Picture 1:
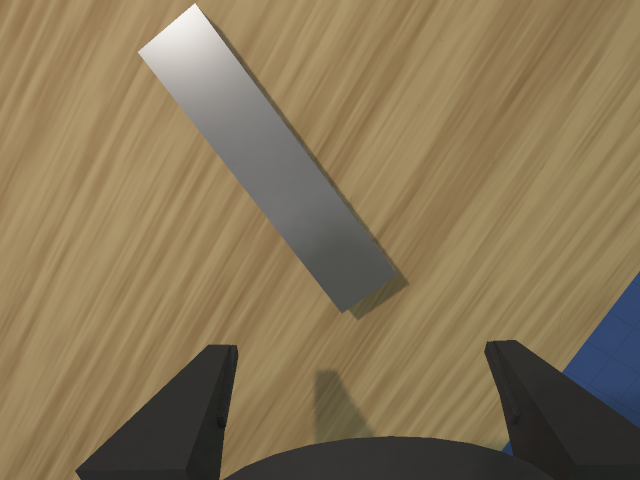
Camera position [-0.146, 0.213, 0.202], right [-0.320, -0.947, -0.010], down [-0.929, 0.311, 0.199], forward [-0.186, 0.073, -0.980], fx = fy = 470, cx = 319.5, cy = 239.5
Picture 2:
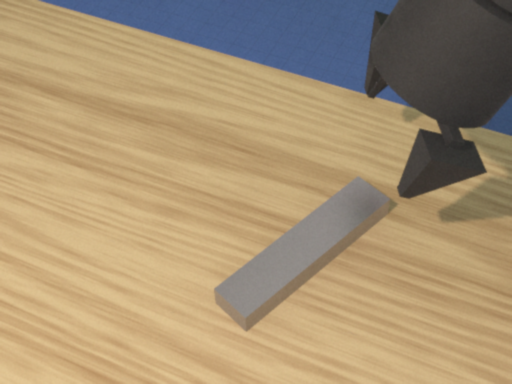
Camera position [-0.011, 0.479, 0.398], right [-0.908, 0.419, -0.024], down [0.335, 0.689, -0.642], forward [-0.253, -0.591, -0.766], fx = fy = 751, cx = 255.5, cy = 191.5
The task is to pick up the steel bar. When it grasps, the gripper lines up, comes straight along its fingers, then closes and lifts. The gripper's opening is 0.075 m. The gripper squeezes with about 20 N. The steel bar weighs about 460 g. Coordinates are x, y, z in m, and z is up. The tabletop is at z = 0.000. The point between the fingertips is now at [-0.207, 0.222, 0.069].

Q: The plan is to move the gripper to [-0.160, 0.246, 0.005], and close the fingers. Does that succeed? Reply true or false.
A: false

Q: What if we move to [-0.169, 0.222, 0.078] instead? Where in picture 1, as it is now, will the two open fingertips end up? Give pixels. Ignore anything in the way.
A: [182, 239] and [460, 234]

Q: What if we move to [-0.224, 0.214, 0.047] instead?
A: [284, 359] and [496, 356]

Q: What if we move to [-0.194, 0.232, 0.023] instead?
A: [221, 278] and [410, 275]
